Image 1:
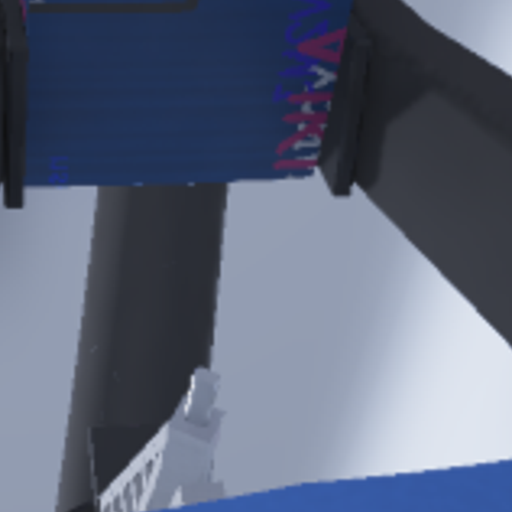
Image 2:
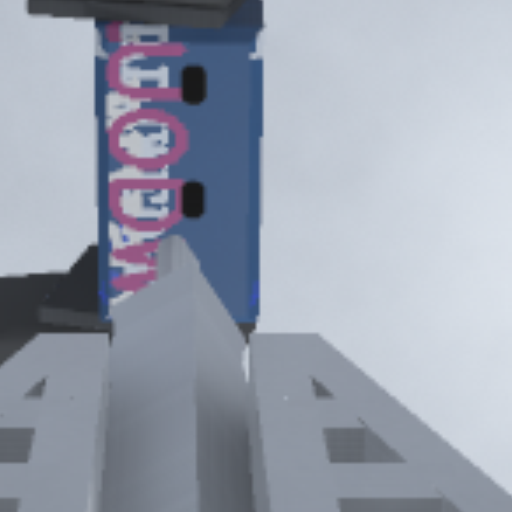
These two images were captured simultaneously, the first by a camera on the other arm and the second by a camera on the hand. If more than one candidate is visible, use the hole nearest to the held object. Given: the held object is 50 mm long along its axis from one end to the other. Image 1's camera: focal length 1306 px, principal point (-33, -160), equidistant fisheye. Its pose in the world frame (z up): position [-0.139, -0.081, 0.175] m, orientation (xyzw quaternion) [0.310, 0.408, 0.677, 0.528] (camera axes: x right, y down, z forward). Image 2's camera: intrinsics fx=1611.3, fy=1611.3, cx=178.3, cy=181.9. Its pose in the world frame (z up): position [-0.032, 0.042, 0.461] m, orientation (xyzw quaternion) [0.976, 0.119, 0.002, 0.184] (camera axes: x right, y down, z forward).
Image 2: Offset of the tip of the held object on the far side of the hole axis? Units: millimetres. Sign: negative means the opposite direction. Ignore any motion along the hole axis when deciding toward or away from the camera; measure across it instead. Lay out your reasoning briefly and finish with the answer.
Image 2: tip at (178, 257), hole at (193, 84)
Image 1: tip at (207, 375), hole at (245, 129)
Let g be the gap along the axis, d the offset away from image 2's camera, and s the offset to the right in image 2
s ≈ -0.3 mm
In image 2 it looks 14.2 mm out along the axis: 0.3 g + 0.95 d = 14.2
In image 1 it looks 39.6 mm out along the axis: 0.76 g + 0.23 d - 0.61 s = 39.6
Solving: g = 52.3 mm, d = -1.6 mm
Answer: -1.6
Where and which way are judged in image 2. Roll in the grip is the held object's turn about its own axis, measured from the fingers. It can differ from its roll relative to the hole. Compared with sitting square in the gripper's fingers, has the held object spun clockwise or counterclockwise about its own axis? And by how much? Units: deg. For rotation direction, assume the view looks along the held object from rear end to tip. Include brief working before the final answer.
Across its tip, its midline runs from (166, 264) to (191, 250)
Square in the fingers, that would run from (163, 257) to (193, 257)
So it's rolled about 31° counterclockwise
Answer: Counterclockwise, 31°
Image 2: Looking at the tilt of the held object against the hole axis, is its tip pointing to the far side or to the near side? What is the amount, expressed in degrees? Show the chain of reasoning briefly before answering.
If it were straight, the held object would be seen about 24° from end-on
It's seen about 23° from end-on
Its rear end leans 24 - 23 = 1° to the near side, so its tip points to the far side
Answer: Far side, 1°
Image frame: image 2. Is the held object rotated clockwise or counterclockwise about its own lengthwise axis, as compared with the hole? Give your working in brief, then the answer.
Across its tip, its midline runs from (166, 264) to (191, 250)
Matched to the hole, that would run from (163, 257) to (193, 257)
So it's rolled about 31° counterclockwise
Answer: Counterclockwise
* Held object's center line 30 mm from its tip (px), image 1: (183, 474)
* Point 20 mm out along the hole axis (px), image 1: (225, 235)
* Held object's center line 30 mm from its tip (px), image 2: (178, 440)
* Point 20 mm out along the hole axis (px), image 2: (189, 144)
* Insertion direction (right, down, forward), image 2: [0.03, -0.36, 0.93]
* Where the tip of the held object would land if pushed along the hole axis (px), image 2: (191, 69)
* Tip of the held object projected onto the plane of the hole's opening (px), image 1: (258, 130)
